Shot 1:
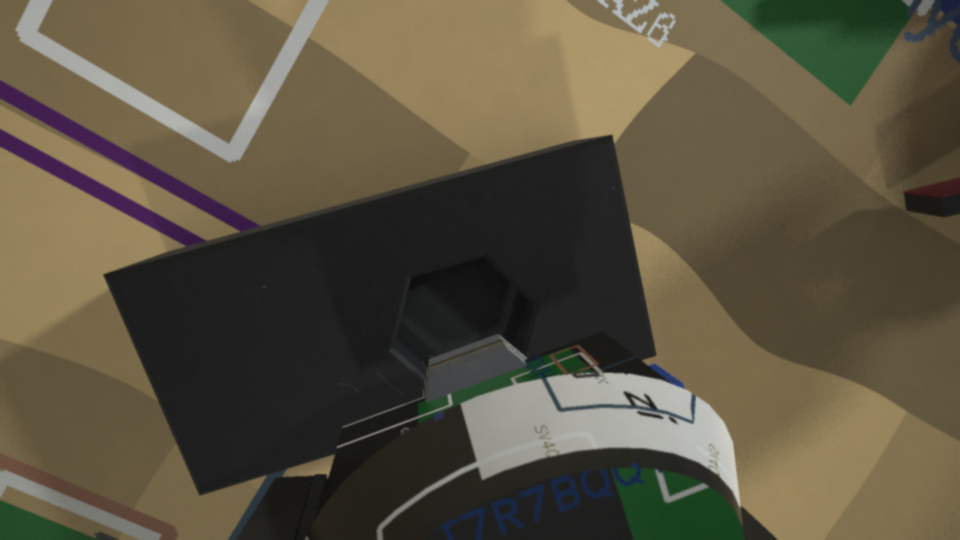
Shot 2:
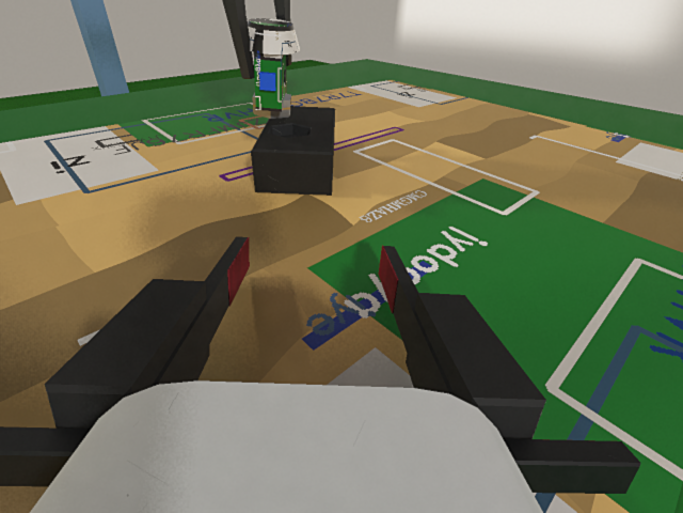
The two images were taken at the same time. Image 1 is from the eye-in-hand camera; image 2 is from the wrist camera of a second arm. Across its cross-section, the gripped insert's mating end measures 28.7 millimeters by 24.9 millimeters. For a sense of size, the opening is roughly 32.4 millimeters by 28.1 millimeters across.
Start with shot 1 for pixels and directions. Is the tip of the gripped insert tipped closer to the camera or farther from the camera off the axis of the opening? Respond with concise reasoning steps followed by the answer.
Tip at (483,400)
30 mm back along its center line: (509,478)
If it were straight, that would be at (510,488)
The difference has a component of 9.9 px closer to the camera
At about 6.03 px/mm, that's 9.9 / 6.03 = 1.6 mm
Its back end leans asin(1.6 / 30) = 3° that way, so its tip points farther from the camera
=> Farther
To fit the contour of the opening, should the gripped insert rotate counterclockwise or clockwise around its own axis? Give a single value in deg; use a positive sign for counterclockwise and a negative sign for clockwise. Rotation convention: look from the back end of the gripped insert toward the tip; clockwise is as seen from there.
-4
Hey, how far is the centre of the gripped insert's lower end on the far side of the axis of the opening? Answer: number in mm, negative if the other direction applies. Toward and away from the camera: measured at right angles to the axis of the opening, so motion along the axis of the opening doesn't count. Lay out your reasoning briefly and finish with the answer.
Shot 1: tip at (483,400), opening at (465,328)
Shot 2: tip at (272,112), opening at (290,130)
Let g be the gap along the axis, d the offset away from shot 1's camera, and s the offset to the right in shot 1
s ≈ -1.1 mm
In shot 1 it looks 14.8 mm out along the axis: 0.32 g + 0.95 d + 0.01 s = 14.8
In shot 2 it looks 11.3 mm out along the axis: 0.95 g + 0.03 d - 0.3 s = 11.3
Solving: g = 11.2 mm, d = 11.8 mm
=> 11.8
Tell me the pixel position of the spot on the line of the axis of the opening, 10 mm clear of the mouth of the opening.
(470,343)
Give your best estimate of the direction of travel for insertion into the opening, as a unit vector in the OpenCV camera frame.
[-0.12, -0.19, 0.97]
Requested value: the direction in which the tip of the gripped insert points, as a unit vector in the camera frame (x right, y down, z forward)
[-0.11, -0.14, 0.98]
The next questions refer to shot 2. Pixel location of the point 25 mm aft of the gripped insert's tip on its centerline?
(272,74)
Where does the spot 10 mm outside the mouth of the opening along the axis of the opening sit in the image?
(289,115)
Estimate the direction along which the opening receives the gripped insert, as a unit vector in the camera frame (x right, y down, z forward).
[-0.04, 0.80, 0.59]
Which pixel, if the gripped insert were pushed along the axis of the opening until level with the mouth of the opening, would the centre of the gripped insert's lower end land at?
(273,129)
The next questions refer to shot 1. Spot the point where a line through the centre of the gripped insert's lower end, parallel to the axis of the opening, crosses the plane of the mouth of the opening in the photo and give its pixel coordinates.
(476,378)
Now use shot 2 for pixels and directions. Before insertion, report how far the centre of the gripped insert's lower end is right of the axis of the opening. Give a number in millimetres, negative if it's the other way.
-11.7
